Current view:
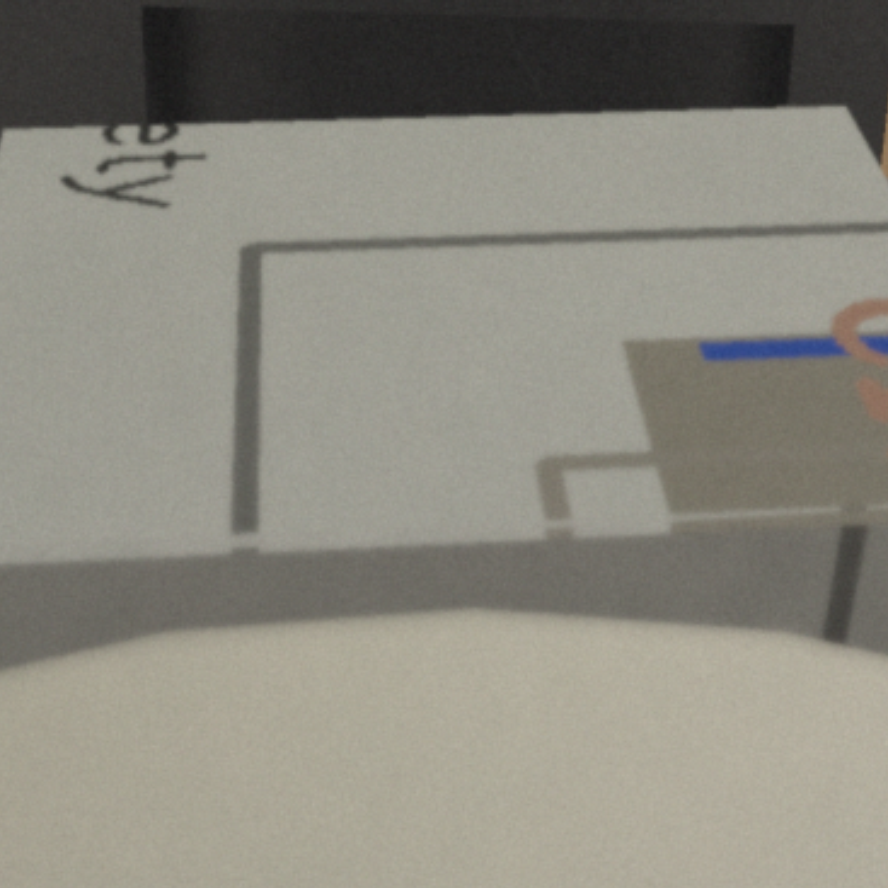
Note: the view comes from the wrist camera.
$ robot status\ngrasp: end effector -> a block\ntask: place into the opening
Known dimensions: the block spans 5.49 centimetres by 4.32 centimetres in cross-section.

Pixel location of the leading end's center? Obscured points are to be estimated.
(433, 390)
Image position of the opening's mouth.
(462, 268)
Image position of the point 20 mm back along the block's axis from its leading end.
(454, 562)
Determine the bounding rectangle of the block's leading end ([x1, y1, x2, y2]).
[16, 111, 832, 625]
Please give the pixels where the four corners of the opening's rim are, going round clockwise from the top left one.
(140, 6), (795, 24), (749, 502), (166, 486)
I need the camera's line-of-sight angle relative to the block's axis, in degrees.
34 degrees
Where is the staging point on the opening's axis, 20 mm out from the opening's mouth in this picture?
(457, 334)
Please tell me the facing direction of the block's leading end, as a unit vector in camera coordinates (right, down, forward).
[-0.09, -0.64, 0.77]
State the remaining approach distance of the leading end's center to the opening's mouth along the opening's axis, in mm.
34 mm
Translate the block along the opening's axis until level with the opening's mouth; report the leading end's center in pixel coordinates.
(446, 268)
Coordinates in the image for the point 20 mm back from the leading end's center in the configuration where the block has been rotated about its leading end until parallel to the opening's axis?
(422, 494)
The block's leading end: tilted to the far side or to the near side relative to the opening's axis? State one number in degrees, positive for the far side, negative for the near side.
-14
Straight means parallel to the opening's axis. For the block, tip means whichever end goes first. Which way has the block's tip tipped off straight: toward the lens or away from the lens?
Toward the lens, by 14°.
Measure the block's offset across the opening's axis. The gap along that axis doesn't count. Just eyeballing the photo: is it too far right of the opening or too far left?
It's too far left.
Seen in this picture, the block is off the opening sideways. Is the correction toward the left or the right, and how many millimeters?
Toward the right, 1 mm
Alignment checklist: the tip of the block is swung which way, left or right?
left
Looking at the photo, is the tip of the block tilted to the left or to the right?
To the left.
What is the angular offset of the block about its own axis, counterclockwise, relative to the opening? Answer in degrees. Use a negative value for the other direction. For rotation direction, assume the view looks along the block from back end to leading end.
1
